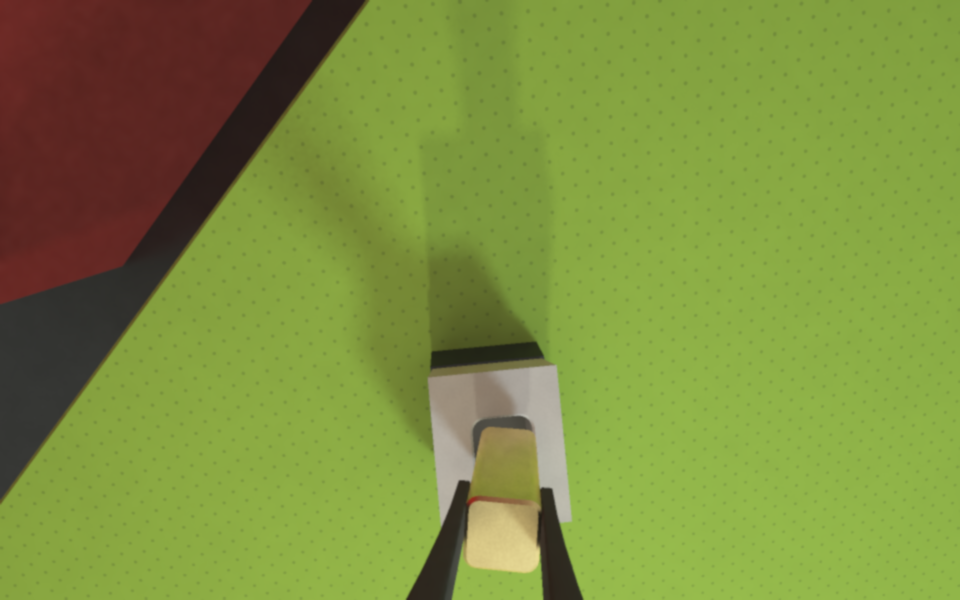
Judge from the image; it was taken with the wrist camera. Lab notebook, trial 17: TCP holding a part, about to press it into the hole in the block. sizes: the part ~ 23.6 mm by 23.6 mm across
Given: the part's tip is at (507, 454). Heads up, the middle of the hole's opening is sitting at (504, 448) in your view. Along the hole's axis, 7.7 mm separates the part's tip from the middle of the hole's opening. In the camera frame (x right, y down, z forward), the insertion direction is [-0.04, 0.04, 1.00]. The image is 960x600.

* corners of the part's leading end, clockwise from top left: (484, 428), (533, 432), (530, 480), (481, 475)
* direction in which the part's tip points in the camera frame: [0.07, -0.09, 0.99]
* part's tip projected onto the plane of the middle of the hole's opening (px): (505, 449)
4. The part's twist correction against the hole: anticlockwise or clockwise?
The twist correction is anticlockwise.
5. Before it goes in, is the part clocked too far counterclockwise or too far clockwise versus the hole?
clockwise
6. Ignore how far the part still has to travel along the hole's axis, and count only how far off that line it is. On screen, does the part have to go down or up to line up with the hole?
Up
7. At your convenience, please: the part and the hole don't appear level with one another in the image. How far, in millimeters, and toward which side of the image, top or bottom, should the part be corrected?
Toward the top, 0.8 mm
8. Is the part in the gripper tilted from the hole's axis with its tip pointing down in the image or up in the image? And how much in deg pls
8 degrees up
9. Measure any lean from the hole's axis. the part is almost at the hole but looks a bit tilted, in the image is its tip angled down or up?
its tip is angled up.
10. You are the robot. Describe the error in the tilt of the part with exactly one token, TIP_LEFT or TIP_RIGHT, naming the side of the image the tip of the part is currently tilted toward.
TIP_RIGHT
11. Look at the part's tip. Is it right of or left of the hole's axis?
right
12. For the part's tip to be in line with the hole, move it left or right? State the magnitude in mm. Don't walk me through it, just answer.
0.7 mm left
